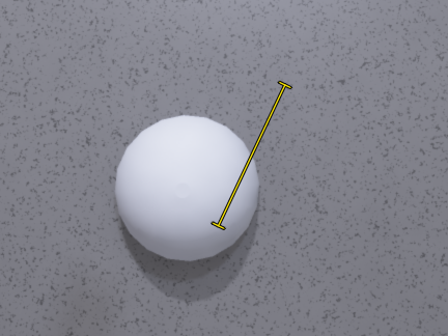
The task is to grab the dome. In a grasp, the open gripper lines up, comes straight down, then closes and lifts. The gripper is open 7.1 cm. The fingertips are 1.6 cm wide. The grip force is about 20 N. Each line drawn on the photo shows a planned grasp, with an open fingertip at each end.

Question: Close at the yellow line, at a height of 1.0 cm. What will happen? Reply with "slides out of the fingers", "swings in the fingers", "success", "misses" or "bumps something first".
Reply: bumps something first
